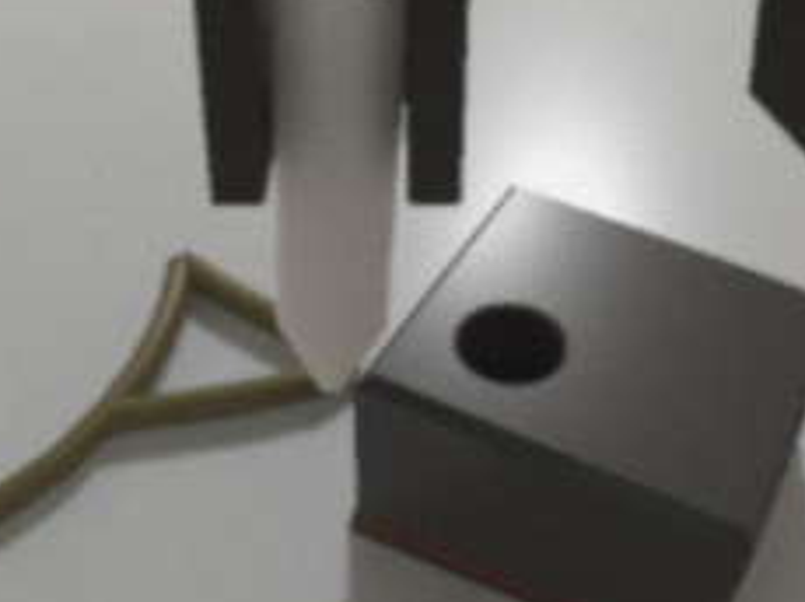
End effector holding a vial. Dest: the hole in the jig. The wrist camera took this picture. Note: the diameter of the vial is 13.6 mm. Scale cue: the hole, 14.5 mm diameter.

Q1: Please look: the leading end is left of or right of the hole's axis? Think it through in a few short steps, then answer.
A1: Leading end at (331, 382), hole at (511, 342)
Gap along the axis ≈ 0.2 mm
Pushed straight in, it lands at (331, 383)
Its miss has a component of 178.3 px left
Scale that way ≈ 7.58 px/mm
Offset = 178.3 / 7.58 = 23.5 mm
=> left
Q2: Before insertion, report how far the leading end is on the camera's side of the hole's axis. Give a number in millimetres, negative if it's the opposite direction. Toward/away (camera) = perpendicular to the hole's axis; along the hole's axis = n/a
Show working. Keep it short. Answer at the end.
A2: Leading end at (331, 382), hole at (511, 342)
Gap along the axis ≈ 0.2 mm
Pushed straight in, it lands at (331, 383)
Its miss has a component of 47.4 px closer to the camera
Scale that way ≈ 5.55 px/mm
Offset = 47.4 / 5.55 = 8.5 mm
=> 8.5
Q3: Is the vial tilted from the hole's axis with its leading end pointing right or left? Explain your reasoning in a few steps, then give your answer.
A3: Leading end at (331, 382)
50 mm back along its center line: (339, 48)
If it were straight, that would be at (317, 47)
The difference has a component of 22.0 px right
At about 9.92 px/mm, that's 22.0 / 9.92 = 2.2 mm
Its back end leans asin(2.2 / 50) = 3° that way, so its leading end points left
=> left
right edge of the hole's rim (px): (564, 344)
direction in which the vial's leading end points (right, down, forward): [-0.05, 0.71, 0.70]
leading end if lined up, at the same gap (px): (511, 341)
